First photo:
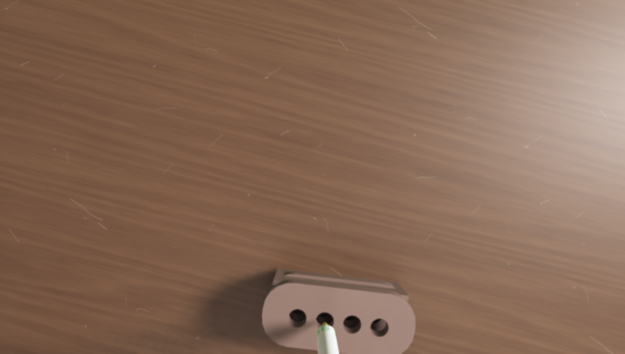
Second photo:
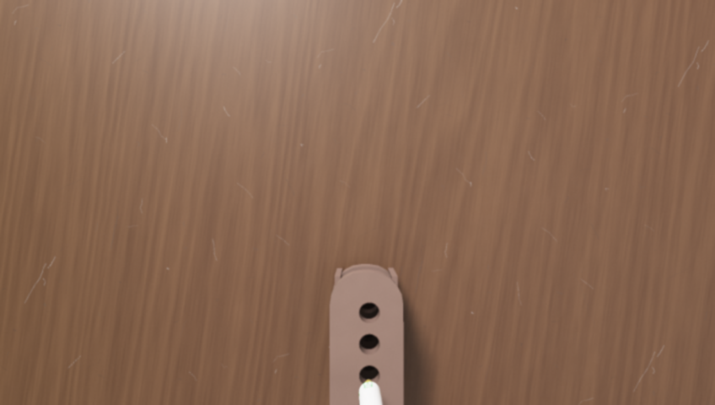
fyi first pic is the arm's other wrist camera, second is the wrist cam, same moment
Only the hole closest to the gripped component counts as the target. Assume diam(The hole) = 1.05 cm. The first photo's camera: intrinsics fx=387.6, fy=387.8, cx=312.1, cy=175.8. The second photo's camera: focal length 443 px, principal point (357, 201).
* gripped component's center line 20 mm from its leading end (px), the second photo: (370, 396)
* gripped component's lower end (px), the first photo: (324, 322)
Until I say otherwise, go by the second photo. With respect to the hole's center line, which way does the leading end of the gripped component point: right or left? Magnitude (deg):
left, 1°
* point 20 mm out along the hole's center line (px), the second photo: (370, 393)
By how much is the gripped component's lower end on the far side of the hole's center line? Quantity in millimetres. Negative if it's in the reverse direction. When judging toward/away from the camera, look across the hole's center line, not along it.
0.5
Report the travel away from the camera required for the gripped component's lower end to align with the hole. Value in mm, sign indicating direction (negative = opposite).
-0.5
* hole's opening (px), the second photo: (369, 375)
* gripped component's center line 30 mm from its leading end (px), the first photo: (327, 347)
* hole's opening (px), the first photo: (324, 321)
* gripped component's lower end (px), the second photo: (368, 380)
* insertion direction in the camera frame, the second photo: [0.00, 0.00, 1.00]
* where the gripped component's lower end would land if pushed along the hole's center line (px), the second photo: (368, 377)
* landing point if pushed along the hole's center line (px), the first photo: (323, 320)
